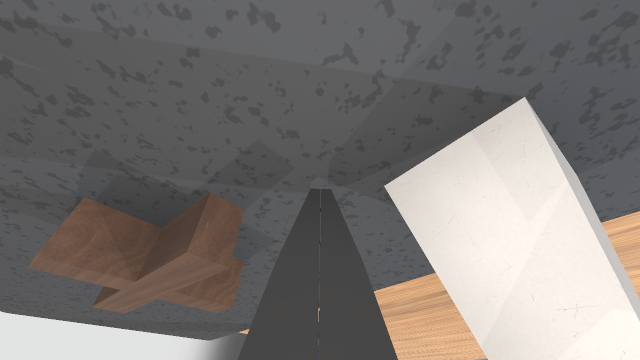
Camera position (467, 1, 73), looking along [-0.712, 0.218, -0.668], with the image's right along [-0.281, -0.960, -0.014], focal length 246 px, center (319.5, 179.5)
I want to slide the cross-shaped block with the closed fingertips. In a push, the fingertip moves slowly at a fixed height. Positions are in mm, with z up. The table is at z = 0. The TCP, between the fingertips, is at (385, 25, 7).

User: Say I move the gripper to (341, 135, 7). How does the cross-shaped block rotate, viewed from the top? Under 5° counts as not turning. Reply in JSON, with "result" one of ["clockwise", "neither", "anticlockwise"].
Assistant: {"result": "clockwise"}
